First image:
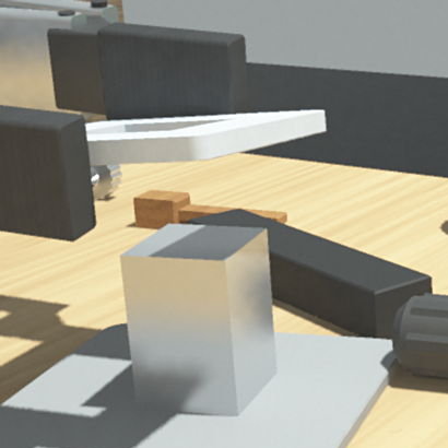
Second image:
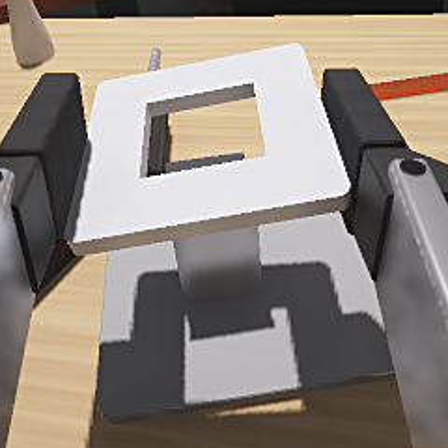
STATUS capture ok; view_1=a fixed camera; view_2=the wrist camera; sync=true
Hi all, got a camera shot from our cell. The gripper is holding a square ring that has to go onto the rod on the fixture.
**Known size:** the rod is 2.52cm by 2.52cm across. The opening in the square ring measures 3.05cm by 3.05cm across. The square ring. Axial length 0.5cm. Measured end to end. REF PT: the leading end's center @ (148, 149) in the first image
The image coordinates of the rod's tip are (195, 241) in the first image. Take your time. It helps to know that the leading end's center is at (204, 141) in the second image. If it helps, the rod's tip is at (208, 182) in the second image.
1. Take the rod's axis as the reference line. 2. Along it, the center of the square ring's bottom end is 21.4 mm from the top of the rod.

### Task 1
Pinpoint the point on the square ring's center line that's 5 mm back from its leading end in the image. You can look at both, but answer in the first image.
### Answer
(146, 127)
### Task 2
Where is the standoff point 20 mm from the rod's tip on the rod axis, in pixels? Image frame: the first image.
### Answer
(187, 156)
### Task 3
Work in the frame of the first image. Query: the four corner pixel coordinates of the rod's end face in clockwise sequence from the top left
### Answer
(119, 255), (168, 223), (266, 228), (225, 260)
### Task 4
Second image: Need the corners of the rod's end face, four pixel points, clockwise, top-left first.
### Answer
(165, 162), (243, 151), (257, 204), (167, 217)
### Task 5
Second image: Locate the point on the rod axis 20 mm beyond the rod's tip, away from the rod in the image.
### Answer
(201, 126)
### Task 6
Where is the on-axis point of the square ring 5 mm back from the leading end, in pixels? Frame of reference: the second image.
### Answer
(200, 127)
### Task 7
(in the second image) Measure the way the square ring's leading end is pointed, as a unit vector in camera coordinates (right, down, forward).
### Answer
[0.19, 0.76, 0.63]
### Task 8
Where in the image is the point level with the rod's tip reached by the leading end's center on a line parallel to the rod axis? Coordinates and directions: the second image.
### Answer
(212, 202)
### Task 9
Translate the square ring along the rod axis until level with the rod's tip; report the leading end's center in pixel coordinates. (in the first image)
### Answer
(157, 239)
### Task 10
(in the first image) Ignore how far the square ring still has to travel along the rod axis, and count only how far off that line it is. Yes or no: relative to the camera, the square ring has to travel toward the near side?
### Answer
Yes
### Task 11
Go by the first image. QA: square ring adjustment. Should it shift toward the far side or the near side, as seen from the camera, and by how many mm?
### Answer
Near side, 3.8 mm
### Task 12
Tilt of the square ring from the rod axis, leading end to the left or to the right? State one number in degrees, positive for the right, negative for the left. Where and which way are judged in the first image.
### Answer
1
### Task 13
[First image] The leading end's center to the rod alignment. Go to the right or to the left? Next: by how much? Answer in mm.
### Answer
right, 8.4 mm
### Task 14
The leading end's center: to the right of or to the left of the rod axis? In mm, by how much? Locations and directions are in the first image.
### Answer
left, 8.4 mm
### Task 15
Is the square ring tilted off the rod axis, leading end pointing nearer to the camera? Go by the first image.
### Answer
yes
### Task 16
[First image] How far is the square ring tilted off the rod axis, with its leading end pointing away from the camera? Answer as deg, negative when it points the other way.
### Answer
-8
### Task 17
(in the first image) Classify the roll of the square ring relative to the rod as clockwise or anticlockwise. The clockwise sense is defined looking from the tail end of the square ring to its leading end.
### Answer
clockwise
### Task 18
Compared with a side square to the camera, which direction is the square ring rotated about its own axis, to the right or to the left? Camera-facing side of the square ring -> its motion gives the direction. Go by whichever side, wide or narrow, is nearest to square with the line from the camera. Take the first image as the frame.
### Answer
left
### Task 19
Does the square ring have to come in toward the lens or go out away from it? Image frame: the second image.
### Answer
out
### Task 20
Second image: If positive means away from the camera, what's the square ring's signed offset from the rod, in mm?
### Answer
-9.3 mm
